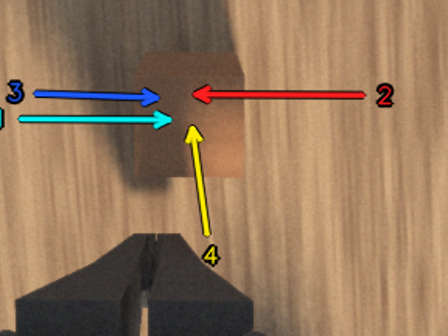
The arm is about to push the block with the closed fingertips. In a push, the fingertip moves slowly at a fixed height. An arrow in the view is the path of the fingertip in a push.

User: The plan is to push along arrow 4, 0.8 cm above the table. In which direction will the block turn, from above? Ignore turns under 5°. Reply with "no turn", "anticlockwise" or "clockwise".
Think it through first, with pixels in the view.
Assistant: The push goes from (207, 233) to (192, 128).
In the view, it goes mostly up.
The center of mass is at (190, 109). Projected to the push's height, it's at (190, 104).
The push's line passes through the center of mass.
Pushing up, through the center of mass, slides it with almost no turn.
Answer: no turn
